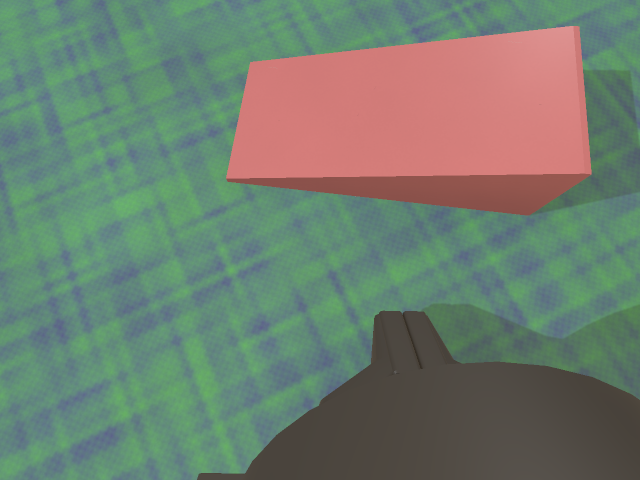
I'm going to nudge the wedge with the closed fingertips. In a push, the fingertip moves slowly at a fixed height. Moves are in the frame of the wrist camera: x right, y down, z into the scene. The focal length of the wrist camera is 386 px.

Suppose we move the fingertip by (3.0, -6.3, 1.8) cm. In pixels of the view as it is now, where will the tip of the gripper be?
(468, 164)

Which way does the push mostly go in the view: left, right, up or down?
up

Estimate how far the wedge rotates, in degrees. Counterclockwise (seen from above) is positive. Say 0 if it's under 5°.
18

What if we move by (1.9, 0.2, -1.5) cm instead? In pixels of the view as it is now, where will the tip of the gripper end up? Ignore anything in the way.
(474, 364)

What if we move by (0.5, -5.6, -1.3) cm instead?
(424, 168)

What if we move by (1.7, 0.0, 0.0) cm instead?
(451, 344)

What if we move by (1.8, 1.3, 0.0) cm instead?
(452, 385)

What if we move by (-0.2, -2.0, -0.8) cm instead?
(397, 285)
